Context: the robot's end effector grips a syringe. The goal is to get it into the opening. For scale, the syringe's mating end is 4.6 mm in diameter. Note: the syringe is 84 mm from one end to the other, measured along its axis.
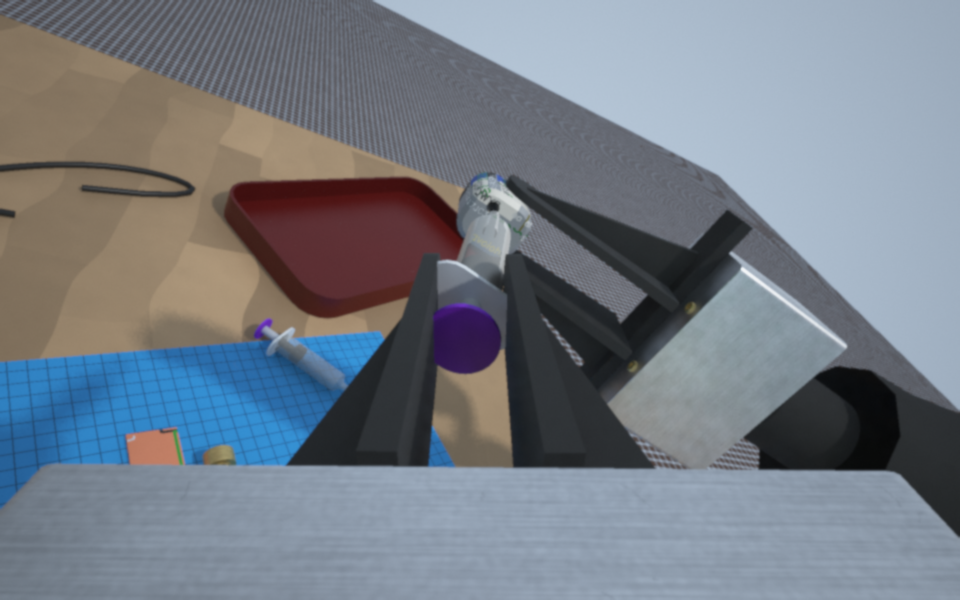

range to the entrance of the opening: 20.6 cm
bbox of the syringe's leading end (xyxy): [488, 210, 499, 221]
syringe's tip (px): (494, 215)
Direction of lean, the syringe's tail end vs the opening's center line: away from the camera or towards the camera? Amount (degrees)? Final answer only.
0.9° towards
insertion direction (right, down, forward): [0.00, -0.44, 0.90]
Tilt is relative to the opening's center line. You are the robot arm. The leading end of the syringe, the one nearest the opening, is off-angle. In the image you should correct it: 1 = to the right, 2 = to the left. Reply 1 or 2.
2
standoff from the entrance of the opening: 15.2 mm
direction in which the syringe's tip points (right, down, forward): [0.11, -0.44, 0.89]
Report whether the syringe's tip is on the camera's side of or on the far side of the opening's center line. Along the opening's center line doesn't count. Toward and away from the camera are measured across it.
camera's side
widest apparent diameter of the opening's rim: 13 px
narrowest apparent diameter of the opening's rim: 13 px
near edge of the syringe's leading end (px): (493, 210)
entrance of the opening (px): (492, 207)
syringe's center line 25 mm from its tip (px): (487, 241)
